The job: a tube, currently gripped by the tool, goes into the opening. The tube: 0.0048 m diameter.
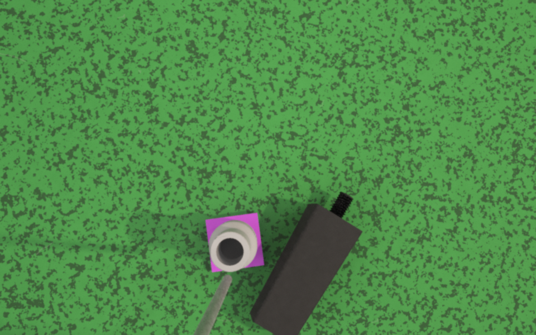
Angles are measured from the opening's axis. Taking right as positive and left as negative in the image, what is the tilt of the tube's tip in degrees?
2.2°
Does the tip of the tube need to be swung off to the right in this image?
No.
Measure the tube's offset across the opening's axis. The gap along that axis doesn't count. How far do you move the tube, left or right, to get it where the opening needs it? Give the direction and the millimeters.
1.2 mm right
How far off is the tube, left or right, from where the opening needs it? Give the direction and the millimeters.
1.2 mm left
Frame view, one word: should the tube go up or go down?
up
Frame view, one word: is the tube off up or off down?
down
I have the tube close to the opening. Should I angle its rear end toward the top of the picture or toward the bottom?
Top
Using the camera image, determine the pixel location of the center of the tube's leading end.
x=227, y=279
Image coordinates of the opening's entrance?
x=229, y=251
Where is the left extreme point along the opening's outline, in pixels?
x=216, y=251
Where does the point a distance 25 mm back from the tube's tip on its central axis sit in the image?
x=222, y=290
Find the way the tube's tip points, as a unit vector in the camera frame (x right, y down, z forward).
[0.02, 0.02, 1.00]
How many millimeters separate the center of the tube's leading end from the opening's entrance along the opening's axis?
Unclear from nearly end-on: probably 0 to 15 mm. A look from the side would help.
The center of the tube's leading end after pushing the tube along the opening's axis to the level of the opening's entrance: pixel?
x=227, y=279
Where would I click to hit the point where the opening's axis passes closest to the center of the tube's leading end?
x=229, y=251
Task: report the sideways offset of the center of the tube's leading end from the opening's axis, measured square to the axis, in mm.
13.8 mm
